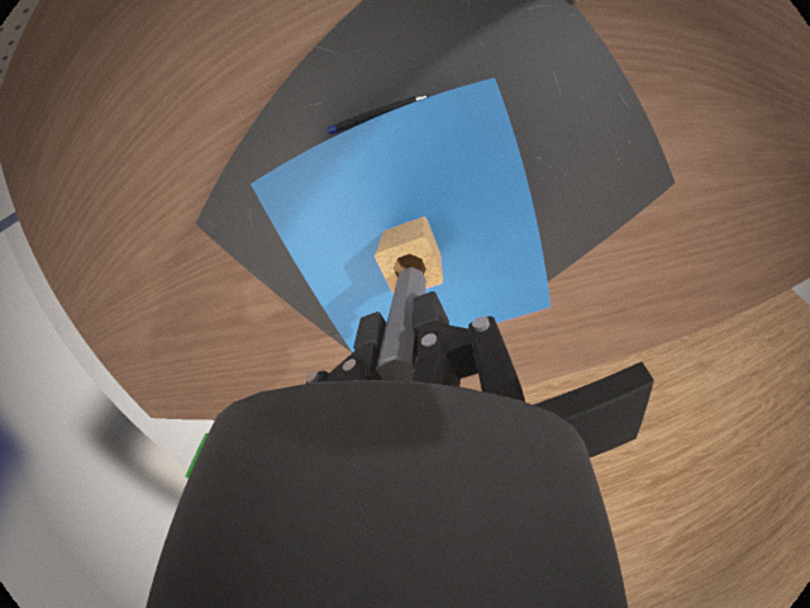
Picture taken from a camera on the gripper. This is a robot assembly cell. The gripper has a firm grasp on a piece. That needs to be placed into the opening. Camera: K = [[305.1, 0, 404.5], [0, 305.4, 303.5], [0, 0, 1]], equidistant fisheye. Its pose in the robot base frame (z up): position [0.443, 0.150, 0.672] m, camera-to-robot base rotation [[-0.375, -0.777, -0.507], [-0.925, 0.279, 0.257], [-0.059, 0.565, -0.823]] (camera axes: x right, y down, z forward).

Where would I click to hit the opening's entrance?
(409, 268)
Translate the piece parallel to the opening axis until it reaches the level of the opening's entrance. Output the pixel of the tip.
(412, 275)
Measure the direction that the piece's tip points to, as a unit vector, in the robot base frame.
[-0.01, -0.04, -1.00]
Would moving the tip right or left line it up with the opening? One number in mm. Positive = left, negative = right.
+1
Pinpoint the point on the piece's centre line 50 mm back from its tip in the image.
(398, 357)
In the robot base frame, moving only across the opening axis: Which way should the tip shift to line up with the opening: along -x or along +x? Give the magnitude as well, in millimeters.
+x, 4 mm
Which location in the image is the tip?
(411, 279)
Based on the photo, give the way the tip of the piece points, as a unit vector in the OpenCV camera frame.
[0.10, -0.57, 0.82]
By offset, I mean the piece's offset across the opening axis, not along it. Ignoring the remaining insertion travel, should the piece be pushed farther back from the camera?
No.
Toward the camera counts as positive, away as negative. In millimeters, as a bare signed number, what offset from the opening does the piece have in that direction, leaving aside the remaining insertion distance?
-3
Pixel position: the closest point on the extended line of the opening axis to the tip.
(409, 272)
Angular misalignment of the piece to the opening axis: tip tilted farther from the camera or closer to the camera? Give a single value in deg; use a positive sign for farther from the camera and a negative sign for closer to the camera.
-1
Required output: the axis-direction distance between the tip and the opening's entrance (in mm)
4 mm
